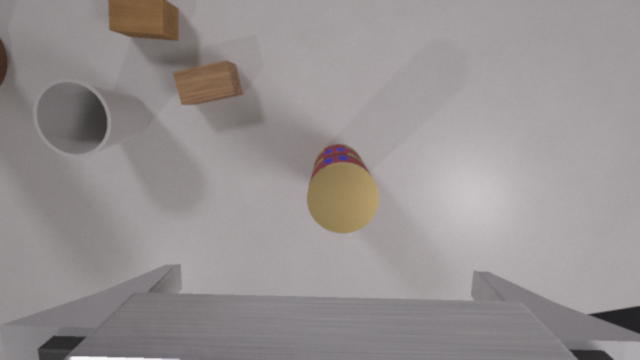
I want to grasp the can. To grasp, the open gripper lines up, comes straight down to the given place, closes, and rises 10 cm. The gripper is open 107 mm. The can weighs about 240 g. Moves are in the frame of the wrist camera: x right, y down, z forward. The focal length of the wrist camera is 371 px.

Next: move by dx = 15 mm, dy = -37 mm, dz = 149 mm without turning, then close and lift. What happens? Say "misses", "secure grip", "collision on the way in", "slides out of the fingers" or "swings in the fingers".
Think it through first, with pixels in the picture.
Open fingertips: [273, 178] and [412, 181]
Their height above the table: 117 mm
Way in: clear.
The fingers overlap it by 17 mm from their tips.
Width at the pads: 51 mm
Once gripped, the pads press on it about 15° from head-on.
Weight: about 240 g
Center of mass: [340, 180], 11 mm horizontally from the middle of where it's gripped
The pads can hold that.
Answer: secure grip

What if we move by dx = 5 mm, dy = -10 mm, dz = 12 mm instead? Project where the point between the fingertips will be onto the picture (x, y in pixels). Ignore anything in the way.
[338, 246]

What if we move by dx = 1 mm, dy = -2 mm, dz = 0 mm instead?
[328, 274]

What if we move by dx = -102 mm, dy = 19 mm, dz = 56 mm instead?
[127, 288]

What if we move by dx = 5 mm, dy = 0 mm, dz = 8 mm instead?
[339, 274]
